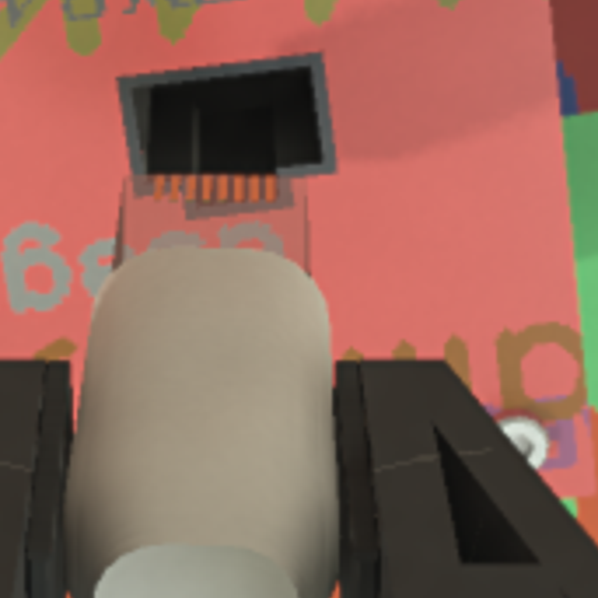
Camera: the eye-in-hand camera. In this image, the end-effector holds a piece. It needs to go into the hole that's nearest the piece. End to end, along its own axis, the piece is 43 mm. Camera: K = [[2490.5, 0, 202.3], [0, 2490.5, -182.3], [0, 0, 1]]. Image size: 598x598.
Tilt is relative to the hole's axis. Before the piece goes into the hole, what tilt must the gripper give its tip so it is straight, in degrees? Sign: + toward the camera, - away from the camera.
+2.1°
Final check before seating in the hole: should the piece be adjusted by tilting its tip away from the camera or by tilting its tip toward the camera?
It should be adjusted by tilting its tip 2.1° toward the camera.
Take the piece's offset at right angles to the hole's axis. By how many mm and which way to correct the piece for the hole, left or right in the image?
0.9 mm right
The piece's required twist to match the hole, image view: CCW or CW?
CCW
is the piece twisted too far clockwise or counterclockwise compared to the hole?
clockwise
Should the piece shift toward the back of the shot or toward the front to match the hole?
Toward the front
